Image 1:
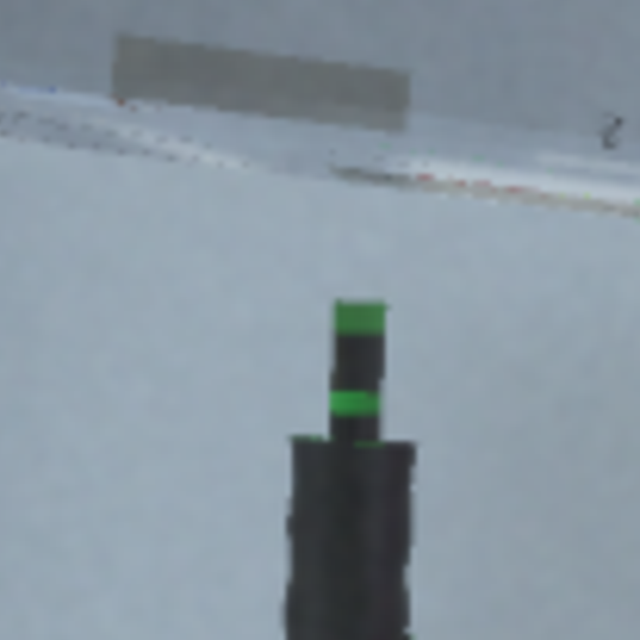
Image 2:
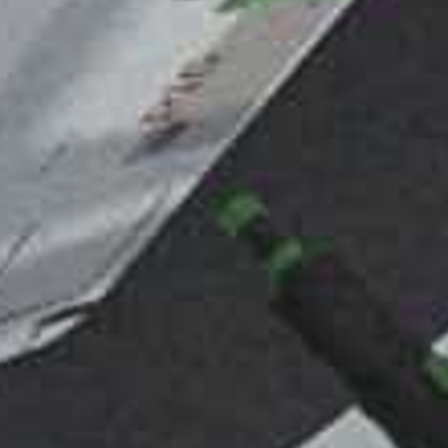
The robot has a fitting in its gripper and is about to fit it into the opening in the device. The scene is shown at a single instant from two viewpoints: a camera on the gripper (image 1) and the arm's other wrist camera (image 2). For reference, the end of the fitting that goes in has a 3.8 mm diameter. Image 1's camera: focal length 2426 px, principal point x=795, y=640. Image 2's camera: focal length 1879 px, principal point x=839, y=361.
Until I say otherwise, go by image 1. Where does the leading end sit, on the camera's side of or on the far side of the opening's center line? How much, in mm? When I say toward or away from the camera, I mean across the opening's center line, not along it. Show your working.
Image 1: leading end at x=360, y=301, opening at x=376, y=175
Image 2: leading end at x=235, y=207, opening at x=167, y=136
Let g be the gap along the axis, d the offset away from image 1's camera, and s the offset to the right in image 1
s ≈ -0.3 mm
In image 1 it looks 9.1 mm out along the axis: 1.0 g + 0.06 d = 9.1
In image 2 it looks 0.5 mm across the axis (right is positive): 0.51 d + 0.86 s = 0.5
Solving: g = 9.0 mm, d = 1.5 mm
=> Far side, 1.5 mm
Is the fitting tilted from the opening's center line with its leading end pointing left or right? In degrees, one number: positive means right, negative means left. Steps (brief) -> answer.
Leading end at x=360, y=301
20 mm back along its center line: x=348, y=574
If it were straight, that would be at x=333, y=573
The difference has a component of 14.8 px right
At about 13.78 px/mm, that's 14.8 / 13.78 = 1.1 mm
Its rear end leans asin(1.1 / 20) = 3° that way, so its leading end points left
=> -3
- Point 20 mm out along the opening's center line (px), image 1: x=349, y=452
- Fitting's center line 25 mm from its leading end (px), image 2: x=409, y=393
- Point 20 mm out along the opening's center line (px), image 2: x=301, y=293
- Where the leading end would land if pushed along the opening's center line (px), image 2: x=175, y=137
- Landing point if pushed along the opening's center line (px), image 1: x=372, y=176
